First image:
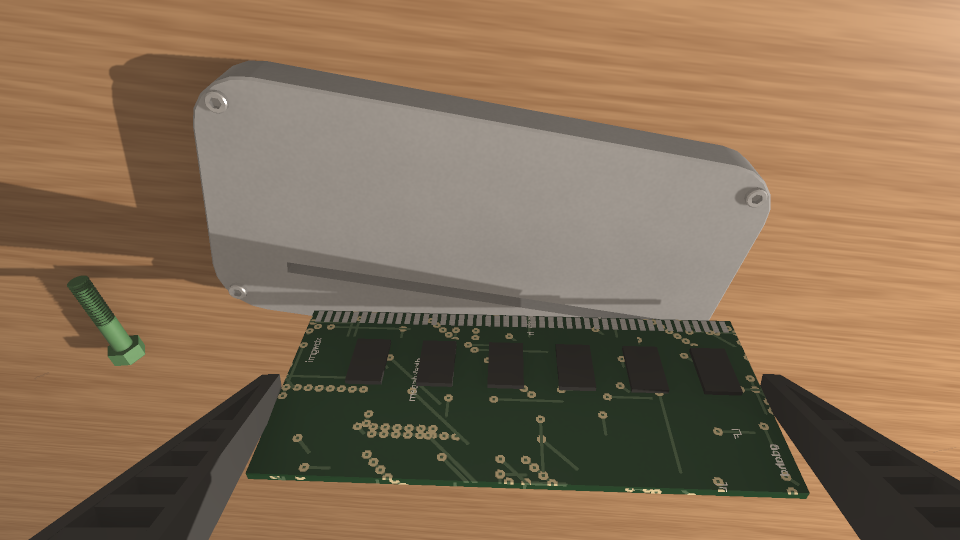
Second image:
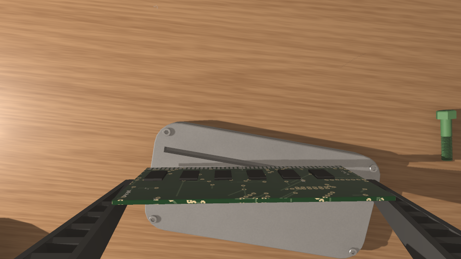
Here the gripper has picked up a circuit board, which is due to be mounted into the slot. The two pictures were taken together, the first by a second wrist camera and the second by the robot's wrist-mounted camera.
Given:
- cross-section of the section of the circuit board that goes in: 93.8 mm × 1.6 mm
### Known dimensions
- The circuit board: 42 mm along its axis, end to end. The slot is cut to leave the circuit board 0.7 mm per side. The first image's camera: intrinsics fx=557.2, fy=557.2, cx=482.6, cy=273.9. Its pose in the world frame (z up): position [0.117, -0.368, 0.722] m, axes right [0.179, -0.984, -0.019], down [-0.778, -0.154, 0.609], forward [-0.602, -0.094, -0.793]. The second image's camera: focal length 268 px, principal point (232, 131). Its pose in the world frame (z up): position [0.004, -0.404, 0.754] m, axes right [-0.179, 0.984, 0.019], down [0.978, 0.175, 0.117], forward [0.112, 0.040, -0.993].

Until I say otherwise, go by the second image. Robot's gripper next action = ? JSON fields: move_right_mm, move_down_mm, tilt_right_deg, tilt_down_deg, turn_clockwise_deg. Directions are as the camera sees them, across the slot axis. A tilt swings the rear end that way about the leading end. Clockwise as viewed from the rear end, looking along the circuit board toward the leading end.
{"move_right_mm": 6.3, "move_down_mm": 0.2, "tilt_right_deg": -1, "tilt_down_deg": 0, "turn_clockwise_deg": 10}
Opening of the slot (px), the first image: (492, 298)
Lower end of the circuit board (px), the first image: (519, 317)
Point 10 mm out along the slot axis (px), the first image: (491, 327)
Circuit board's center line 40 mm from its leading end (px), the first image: (522, 475)
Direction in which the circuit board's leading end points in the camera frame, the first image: [0.04, -0.61, 0.79]
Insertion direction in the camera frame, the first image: [0.02, -0.61, 0.79]
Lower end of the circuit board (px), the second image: (245, 168)
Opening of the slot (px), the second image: (256, 165)
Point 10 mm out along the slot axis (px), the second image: (259, 170)
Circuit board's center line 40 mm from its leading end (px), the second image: (255, 198)
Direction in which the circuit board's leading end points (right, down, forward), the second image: [-0.04, -0.12, 0.99]
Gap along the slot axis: 6.4 mm
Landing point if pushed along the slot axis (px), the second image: (244, 165)
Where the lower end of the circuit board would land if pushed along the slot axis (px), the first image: (518, 299)
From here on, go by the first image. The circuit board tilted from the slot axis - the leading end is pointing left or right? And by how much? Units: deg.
Right, 1°
